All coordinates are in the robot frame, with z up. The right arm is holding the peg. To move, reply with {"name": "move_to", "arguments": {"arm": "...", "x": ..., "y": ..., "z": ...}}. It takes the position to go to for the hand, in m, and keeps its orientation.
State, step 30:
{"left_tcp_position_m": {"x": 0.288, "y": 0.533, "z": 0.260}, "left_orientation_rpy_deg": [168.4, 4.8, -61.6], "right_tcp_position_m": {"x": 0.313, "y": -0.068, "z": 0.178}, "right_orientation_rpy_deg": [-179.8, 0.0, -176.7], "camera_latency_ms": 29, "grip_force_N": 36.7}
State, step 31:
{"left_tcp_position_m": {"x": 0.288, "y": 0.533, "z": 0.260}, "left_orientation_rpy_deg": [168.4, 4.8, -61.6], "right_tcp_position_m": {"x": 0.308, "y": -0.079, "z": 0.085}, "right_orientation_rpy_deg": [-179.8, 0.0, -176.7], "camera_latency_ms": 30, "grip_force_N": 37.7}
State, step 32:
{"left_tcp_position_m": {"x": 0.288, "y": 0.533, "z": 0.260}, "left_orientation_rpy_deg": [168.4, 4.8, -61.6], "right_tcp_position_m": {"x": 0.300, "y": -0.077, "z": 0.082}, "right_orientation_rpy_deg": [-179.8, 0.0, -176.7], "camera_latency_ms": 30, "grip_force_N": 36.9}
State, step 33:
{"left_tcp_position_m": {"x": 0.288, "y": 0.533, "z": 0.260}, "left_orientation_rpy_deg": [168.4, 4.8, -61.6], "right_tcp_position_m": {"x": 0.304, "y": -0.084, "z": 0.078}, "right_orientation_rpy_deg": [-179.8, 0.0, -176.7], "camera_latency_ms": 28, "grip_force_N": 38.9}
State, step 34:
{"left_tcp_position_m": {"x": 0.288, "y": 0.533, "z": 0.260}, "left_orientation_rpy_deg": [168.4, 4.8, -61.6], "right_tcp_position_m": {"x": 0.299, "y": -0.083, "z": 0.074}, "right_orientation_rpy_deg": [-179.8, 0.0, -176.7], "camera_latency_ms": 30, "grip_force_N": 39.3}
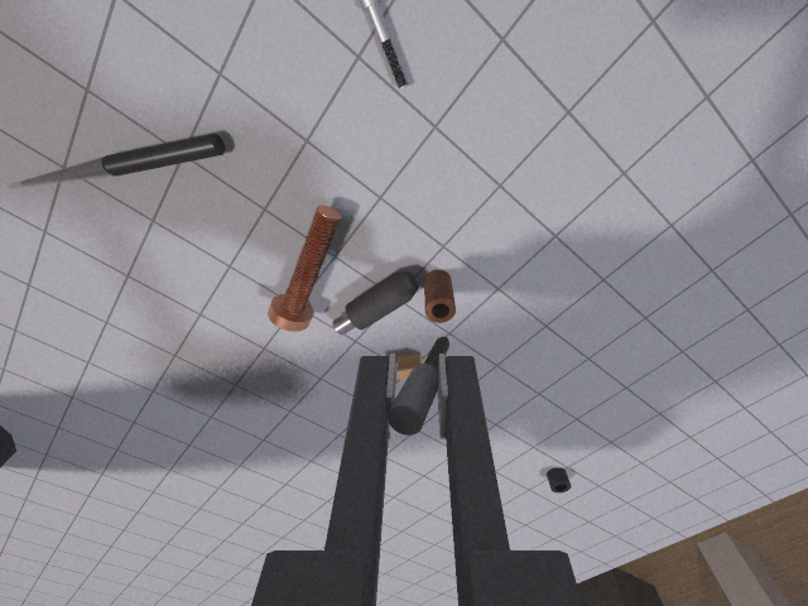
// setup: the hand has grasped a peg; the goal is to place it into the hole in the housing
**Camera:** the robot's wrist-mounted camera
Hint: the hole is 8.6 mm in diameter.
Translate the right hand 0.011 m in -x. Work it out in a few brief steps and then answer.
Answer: Now at {"x": 0.299, "y": -0.083, "z": 0.074}
Move by {"x": -0.011, "y": 0.000, "z": 0.000}
x: 0.299 - 0.011 = 0.288
y: -0.083 + 0.000 = -0.083
z: 0.074 + 0.000 = 0.074
Answer: {"name": "move_to", "arguments": {"arm": "right", "x": 0.288, "y": -0.083, "z": 0.074}}
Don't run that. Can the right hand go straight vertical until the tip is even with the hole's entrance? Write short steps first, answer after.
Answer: Now at {"x": 0.299, "y": -0.083, "z": 0.074}
Move by {"x": 0.000, "y": 0.000, "z": -0.016}
x: 0.299 + 0.000 = 0.299
y: -0.083 + 0.000 = -0.083
z: 0.074 - 0.016 = 0.058
Answer: {"name": "move_to", "arguments": {"arm": "right", "x": 0.299, "y": -0.083, "z": 0.058}}
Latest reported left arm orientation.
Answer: [168.4, 4.8, -61.6]
